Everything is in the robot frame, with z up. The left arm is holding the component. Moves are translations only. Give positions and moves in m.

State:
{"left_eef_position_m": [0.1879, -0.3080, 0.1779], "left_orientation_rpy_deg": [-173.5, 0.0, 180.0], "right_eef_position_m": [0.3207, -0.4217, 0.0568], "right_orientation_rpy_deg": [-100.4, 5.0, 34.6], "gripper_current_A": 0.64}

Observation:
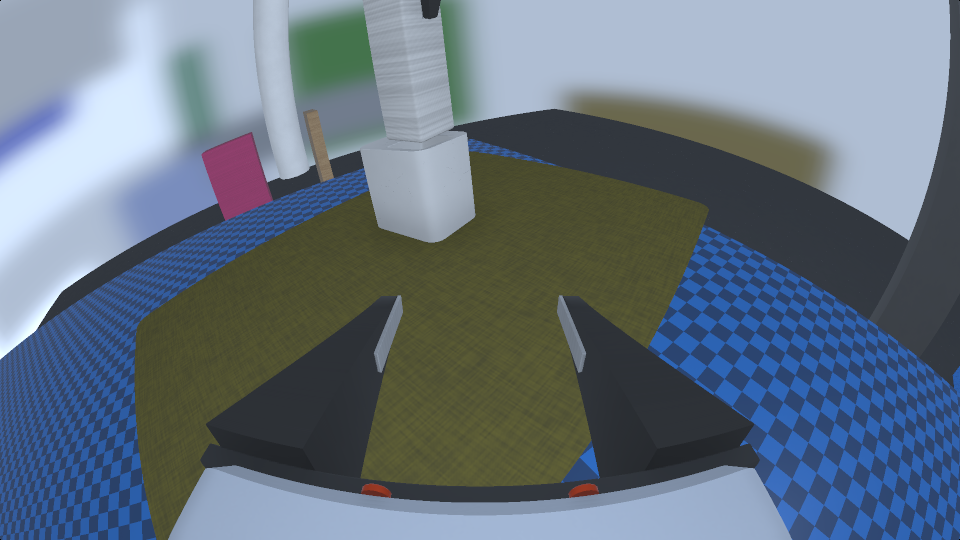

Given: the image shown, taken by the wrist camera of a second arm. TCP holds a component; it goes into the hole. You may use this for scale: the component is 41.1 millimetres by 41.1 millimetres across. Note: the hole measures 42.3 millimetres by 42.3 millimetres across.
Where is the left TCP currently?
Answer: [0.1879, -0.3080, 0.1779]
